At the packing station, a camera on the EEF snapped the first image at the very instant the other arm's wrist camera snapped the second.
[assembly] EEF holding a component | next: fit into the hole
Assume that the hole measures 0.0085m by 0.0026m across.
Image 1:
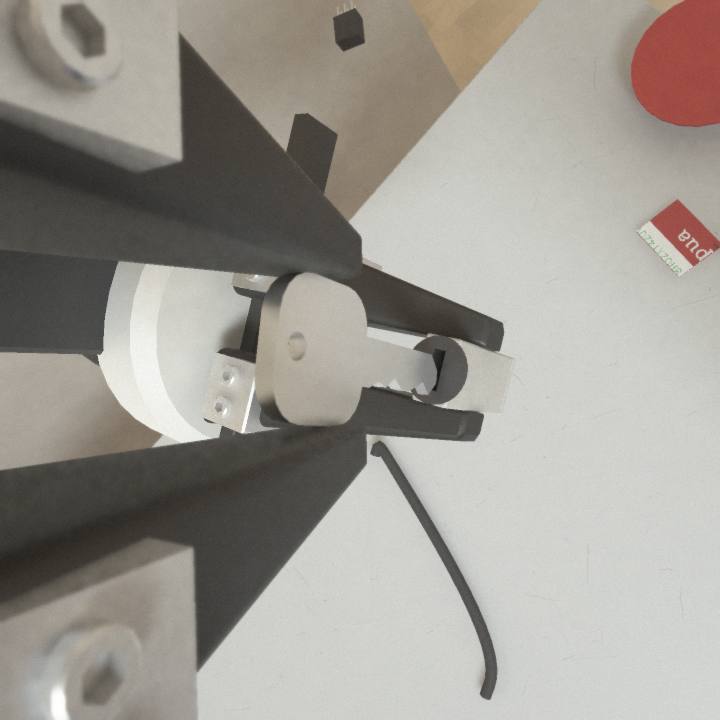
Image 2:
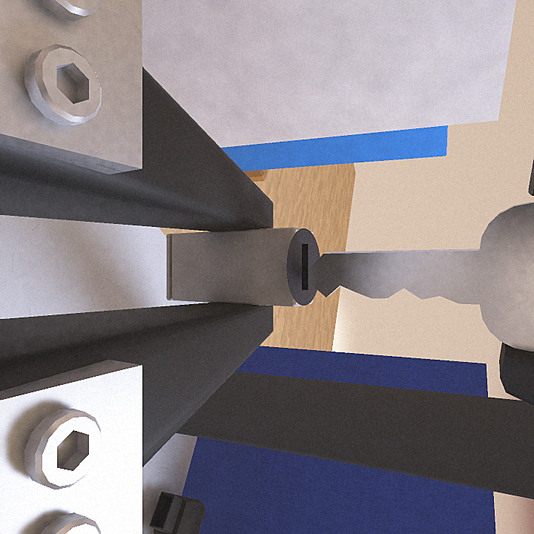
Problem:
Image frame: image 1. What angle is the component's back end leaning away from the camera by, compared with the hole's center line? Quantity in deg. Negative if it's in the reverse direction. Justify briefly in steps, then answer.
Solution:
Leading end at (431, 376)
30 mm back along its center line: (348, 358)
If it were straight, that would be at (343, 358)
The difference has a component of 4.8 px toward the camera
At about 4.99 px/mm, that's 4.8 / 4.99 = 1.0 mm
Its back end leans asin(1.0 / 30) = 2° that way, so its leading end points away from the camera
Final answer: -2

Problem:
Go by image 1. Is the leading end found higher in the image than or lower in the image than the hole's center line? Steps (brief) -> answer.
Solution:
Leading end at (431, 376), hole at (435, 369)
Gap along the axis ≈ 1.3 mm
Pushed straight in, it lands at (434, 377)
Its miss has a component of 7.5 px down in the image
Scale that way ≈ 4.91 px/mm
Offset = 7.5 / 4.91 = 1.5 mm
Final answer: lower

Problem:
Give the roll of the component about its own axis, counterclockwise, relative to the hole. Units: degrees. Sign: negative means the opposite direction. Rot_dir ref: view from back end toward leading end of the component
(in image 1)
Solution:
10

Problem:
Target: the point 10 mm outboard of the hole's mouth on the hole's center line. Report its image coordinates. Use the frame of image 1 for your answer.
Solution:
(411, 364)

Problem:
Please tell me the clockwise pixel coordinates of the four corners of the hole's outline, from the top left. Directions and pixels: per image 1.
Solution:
(435, 348), (446, 350), (436, 391), (425, 388)

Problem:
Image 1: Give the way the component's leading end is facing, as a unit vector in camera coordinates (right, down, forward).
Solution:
[0.54, 0.12, 0.83]

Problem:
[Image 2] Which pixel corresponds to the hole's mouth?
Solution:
(304, 266)

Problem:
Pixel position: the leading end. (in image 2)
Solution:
(311, 275)

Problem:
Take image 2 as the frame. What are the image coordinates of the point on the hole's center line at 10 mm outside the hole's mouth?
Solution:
(357, 266)

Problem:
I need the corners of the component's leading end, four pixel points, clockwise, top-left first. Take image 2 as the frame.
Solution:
(308, 269), (313, 267), (314, 280), (309, 283)

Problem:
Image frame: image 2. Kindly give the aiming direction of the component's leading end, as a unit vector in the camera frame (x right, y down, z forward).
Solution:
[-0.88, 0.00, 0.48]

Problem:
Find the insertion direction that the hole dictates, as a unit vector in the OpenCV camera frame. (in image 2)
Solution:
[-0.86, 0.00, 0.51]

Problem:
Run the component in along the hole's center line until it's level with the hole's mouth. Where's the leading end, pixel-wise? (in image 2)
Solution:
(305, 275)
